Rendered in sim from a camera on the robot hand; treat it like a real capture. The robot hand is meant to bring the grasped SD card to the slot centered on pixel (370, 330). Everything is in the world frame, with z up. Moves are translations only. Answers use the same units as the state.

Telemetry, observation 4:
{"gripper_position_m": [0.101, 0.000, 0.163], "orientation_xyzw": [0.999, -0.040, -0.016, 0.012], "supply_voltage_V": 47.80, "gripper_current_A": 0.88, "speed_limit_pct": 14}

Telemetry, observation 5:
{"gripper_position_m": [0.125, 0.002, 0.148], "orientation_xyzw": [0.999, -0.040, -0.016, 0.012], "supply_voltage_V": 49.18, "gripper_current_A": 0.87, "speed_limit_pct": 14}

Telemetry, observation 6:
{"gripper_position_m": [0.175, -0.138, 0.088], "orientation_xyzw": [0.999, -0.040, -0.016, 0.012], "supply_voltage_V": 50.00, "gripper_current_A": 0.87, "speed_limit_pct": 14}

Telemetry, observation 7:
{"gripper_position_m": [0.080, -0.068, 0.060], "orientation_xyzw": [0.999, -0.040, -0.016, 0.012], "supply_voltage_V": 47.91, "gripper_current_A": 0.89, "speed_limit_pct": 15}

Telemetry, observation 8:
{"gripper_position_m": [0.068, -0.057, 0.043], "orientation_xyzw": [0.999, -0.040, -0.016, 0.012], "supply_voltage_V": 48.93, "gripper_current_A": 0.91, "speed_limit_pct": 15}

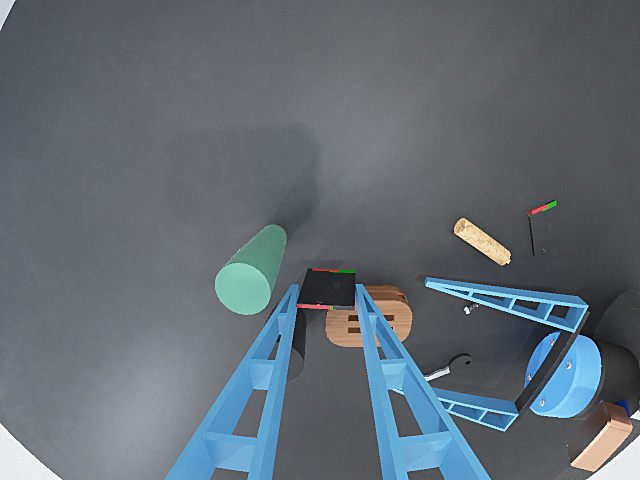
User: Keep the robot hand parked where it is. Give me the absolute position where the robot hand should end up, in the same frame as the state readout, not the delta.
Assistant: [0.068, -0.057, 0.043]
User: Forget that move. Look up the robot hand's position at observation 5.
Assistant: [0.125, 0.002, 0.148]
